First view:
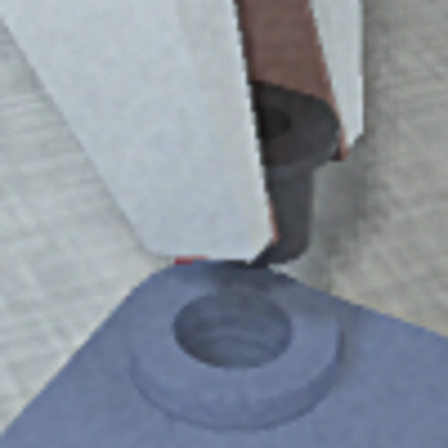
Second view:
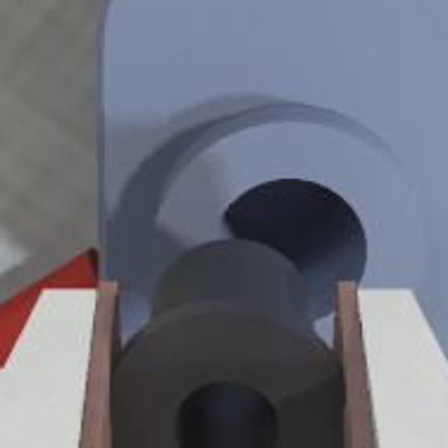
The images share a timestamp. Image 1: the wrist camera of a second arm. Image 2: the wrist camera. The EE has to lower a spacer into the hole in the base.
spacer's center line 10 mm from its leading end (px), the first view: (257, 170)
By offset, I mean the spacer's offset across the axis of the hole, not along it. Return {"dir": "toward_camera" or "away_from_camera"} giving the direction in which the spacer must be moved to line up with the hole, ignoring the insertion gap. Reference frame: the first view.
{"dir": "toward_camera"}
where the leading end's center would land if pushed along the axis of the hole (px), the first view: (251, 304)
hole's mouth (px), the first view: (233, 329)
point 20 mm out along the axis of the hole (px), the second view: (300, 357)
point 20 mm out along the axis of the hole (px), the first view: (239, 208)
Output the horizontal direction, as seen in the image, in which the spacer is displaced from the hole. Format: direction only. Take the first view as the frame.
right
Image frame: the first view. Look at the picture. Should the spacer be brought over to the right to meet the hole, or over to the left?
left
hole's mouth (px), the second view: (289, 252)
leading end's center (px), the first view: (255, 234)
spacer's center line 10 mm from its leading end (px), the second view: (229, 376)
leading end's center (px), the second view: (232, 313)
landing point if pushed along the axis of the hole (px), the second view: (232, 255)
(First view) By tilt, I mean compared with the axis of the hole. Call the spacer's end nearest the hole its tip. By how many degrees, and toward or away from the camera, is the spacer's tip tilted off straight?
3 degrees, toward the camera.
